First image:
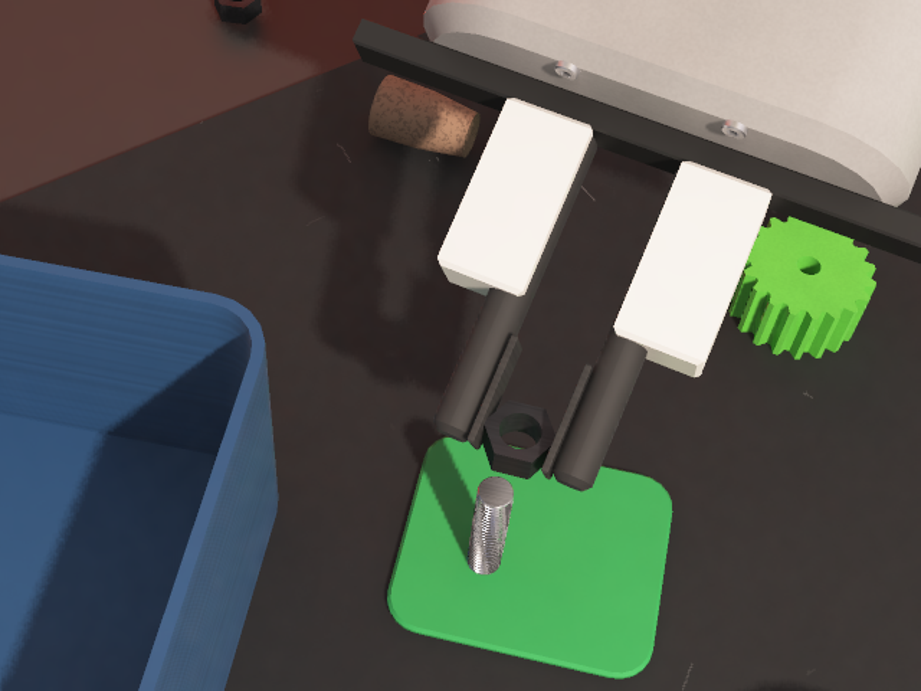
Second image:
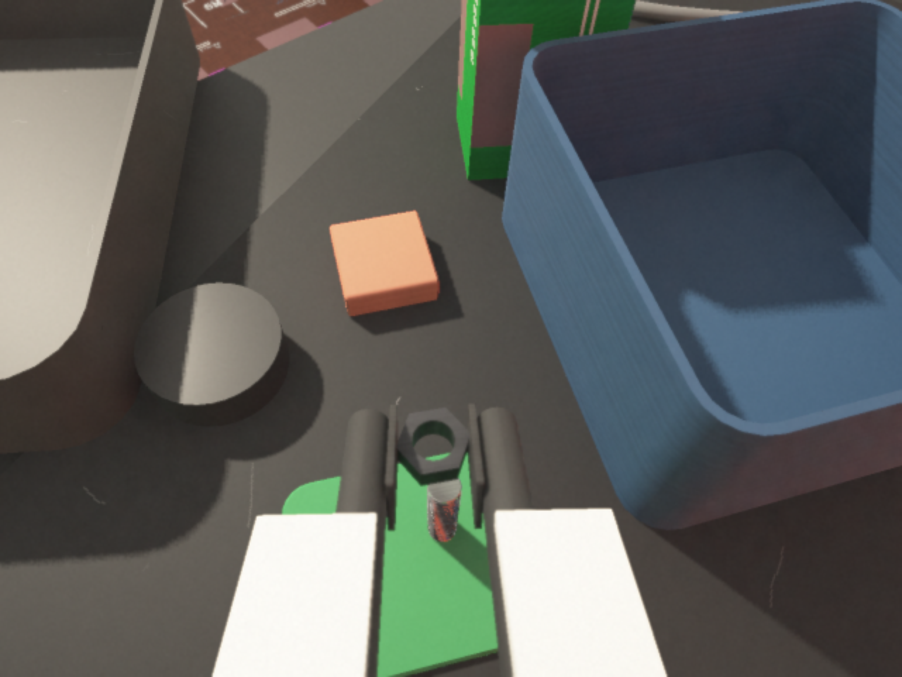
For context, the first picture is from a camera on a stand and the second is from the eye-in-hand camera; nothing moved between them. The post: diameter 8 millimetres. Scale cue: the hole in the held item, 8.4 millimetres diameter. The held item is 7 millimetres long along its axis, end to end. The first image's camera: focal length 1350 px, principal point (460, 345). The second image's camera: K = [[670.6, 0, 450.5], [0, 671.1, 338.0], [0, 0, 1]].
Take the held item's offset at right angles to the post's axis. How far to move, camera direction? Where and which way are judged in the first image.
0.7 mm away from the camera.
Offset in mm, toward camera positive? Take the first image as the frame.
0.7 mm
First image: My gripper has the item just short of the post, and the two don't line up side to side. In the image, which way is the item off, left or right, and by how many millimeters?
Right, 2.7 mm
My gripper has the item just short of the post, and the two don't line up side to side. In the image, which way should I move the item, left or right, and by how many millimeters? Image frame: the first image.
Left, 2.7 mm
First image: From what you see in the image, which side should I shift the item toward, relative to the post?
The left
